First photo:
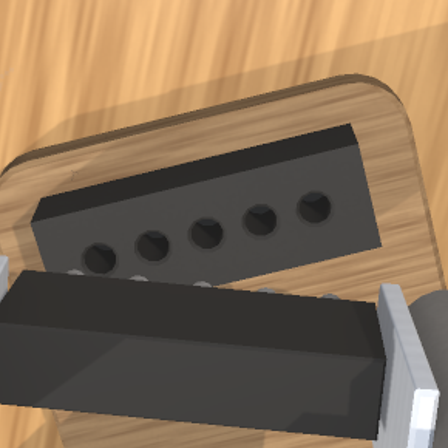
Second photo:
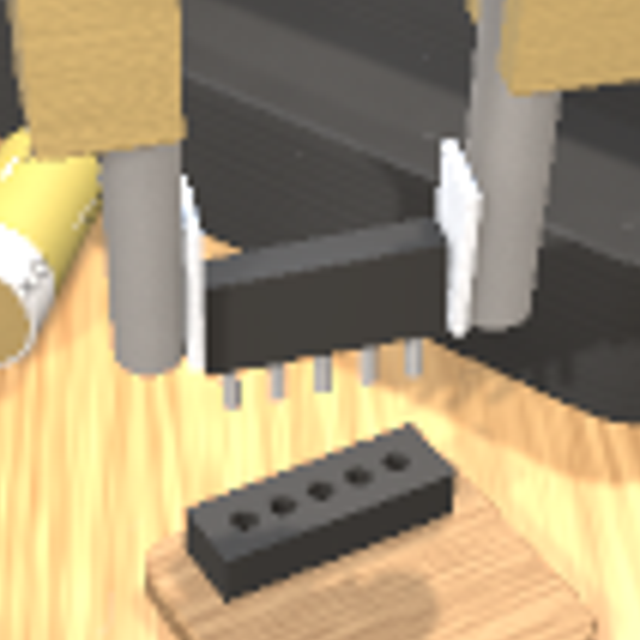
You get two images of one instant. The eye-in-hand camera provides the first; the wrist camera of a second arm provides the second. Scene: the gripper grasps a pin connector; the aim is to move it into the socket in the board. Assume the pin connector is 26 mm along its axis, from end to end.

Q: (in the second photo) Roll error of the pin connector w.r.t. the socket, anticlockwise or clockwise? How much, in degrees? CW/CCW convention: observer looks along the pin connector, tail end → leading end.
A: Clockwise, 19 degrees

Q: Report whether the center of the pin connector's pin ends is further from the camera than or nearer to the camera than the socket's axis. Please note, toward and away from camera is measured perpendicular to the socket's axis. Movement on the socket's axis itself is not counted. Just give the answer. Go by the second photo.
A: Further

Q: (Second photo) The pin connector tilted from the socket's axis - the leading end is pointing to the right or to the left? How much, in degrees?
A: Right, 5 degrees

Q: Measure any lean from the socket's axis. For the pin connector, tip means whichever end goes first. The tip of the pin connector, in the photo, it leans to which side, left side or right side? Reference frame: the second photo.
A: right

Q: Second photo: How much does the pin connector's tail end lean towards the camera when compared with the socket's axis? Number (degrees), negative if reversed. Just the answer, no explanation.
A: -3

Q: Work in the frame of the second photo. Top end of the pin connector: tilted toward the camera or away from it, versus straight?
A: Away
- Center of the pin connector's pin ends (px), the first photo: (201, 293)
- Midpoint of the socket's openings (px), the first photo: (207, 235)
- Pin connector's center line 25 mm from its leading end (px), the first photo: (183, 377)
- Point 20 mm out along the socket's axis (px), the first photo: (205, 294)
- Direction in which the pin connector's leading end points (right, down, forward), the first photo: [0.05, -0.20, 0.98]
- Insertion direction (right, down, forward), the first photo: [-0.01, -0.28, 0.96]
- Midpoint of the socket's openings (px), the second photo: (321, 490)
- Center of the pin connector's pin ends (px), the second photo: (323, 388)
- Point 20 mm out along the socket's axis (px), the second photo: (326, 402)
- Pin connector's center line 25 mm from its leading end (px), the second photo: (318, 259)
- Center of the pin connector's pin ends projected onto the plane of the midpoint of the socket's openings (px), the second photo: (317, 486)
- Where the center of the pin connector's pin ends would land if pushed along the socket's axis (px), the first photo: (204, 227)
